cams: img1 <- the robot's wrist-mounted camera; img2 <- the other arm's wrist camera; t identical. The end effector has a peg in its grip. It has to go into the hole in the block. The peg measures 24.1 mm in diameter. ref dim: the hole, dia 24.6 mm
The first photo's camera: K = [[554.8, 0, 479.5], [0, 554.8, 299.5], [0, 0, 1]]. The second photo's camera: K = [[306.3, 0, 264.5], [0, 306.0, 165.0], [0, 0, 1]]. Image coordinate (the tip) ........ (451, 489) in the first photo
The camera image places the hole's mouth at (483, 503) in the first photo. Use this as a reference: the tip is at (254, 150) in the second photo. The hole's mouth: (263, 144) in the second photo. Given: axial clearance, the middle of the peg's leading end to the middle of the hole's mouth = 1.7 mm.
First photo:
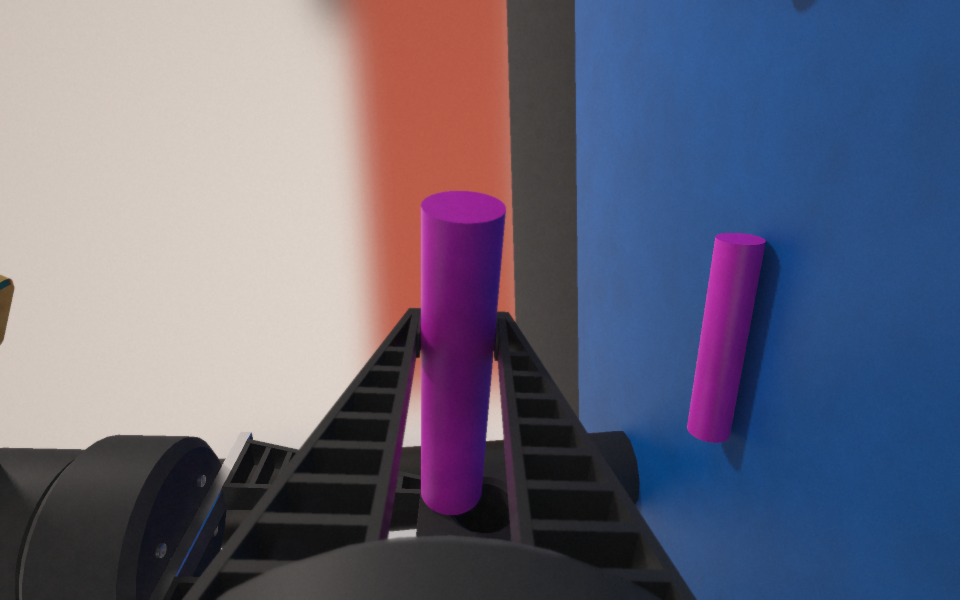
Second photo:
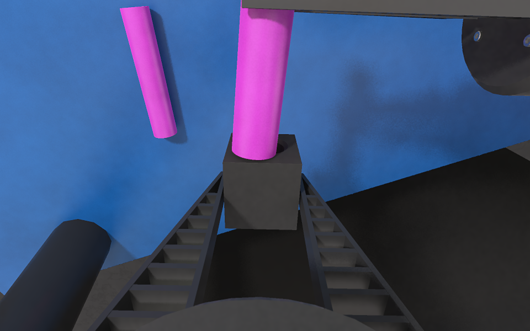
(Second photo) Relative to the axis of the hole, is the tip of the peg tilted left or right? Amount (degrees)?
left, 4°

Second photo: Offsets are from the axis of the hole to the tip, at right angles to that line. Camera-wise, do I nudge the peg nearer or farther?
farther

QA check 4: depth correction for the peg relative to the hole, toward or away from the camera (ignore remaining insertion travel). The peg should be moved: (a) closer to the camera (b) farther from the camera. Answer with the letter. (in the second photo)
b

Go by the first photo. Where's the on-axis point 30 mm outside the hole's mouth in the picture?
(488, 444)

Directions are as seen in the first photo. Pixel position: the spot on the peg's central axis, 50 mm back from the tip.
(455, 392)

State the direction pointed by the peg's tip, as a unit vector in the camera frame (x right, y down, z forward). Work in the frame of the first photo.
[-0.06, 0.85, 0.52]

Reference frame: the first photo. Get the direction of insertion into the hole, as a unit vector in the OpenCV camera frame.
[-0.05, 0.89, 0.45]

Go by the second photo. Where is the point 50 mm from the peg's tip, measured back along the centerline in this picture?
(263, 53)

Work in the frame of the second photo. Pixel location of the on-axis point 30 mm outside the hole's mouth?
(264, 93)

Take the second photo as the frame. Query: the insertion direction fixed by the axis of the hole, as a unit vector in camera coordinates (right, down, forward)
[-0.03, 0.90, 0.43]

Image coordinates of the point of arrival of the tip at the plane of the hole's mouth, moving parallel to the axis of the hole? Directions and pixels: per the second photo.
(254, 153)

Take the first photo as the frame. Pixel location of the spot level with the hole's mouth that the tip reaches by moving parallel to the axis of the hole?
(451, 492)
